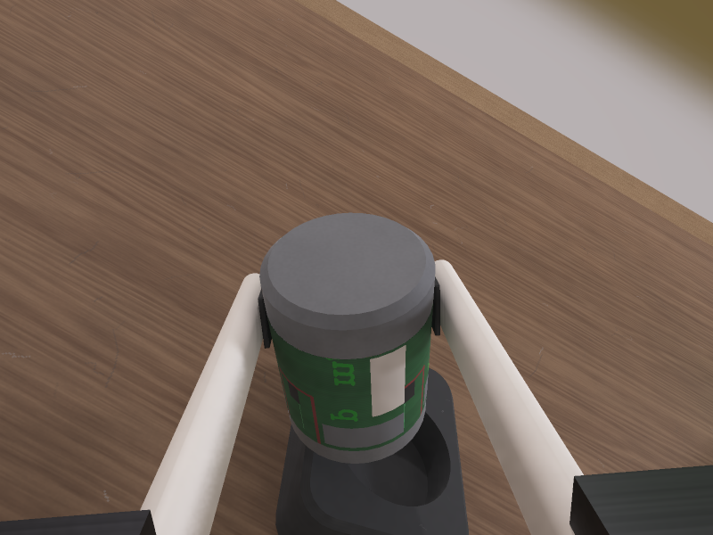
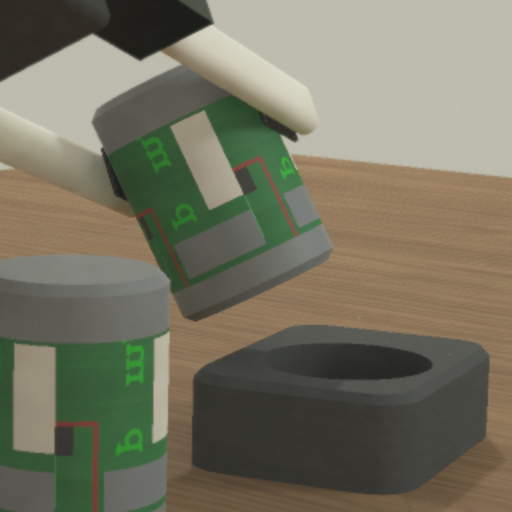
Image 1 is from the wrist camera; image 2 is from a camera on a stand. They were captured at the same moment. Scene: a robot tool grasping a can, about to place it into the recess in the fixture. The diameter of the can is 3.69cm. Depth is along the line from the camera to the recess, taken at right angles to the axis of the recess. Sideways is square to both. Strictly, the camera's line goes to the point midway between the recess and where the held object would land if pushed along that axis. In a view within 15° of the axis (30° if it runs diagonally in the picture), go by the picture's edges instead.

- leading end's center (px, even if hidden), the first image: (357, 404)
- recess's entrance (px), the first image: (395, 442)
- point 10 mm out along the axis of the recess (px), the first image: (411, 425)
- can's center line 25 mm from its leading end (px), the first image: (352, 343)
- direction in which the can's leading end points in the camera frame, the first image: [0.04, 0.76, 0.65]
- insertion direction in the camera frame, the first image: [-0.43, 0.70, 0.57]
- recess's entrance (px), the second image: (346, 360)
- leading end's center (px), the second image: (261, 290)
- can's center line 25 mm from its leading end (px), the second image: (213, 188)
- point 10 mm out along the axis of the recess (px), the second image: (347, 316)
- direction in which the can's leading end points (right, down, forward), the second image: [0.42, 0.91, 0.02]
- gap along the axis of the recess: 0.0145 m
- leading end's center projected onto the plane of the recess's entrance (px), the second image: (259, 353)
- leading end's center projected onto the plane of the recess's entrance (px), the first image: (335, 432)

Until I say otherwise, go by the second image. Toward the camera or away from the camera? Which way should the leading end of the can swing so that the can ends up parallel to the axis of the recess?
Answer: away

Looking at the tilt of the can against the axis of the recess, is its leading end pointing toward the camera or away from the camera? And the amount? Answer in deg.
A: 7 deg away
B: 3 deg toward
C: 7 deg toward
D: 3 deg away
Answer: C

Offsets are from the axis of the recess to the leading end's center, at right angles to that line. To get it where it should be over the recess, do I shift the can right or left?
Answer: right

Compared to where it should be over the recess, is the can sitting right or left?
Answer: left

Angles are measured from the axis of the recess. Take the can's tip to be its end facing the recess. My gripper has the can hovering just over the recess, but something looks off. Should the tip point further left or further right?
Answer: Further left.

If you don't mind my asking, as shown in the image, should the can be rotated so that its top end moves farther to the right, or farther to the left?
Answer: Its top end should move 27° farther to the right.

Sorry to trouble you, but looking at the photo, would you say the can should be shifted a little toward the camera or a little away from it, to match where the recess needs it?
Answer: toward

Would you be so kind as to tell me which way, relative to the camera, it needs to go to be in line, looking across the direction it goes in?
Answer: Toward the camera
